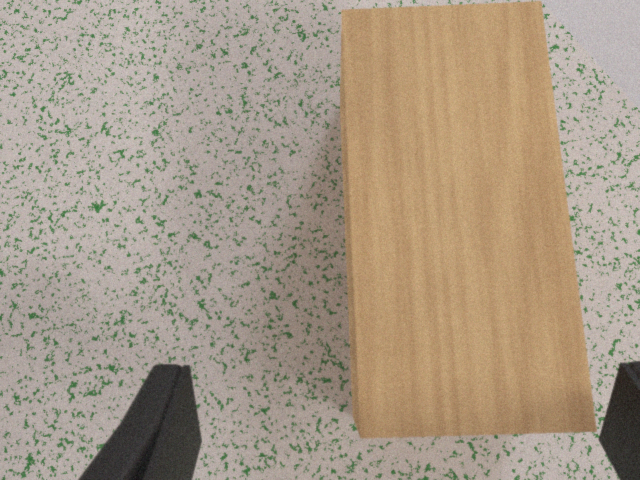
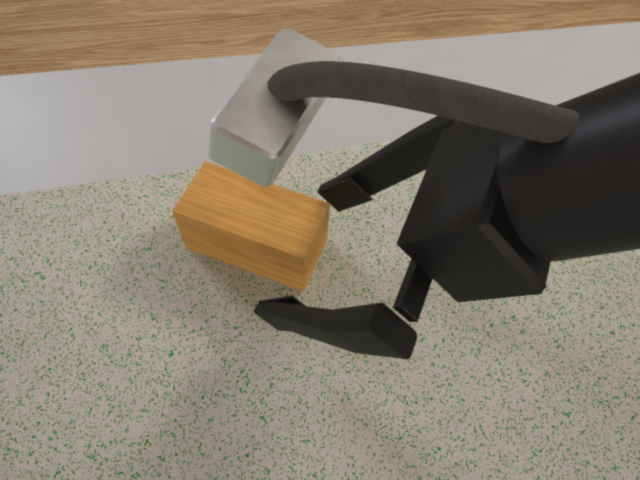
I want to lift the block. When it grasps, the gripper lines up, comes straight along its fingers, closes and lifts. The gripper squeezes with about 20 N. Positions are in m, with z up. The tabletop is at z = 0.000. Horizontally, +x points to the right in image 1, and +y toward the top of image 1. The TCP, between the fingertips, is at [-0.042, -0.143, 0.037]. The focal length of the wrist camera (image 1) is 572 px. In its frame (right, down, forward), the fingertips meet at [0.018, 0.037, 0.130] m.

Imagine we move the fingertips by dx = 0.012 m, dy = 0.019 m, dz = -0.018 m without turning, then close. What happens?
It's held firmly, and lifts cleanly.

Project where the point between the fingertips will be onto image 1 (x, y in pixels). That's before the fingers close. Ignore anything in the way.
[438, 325]
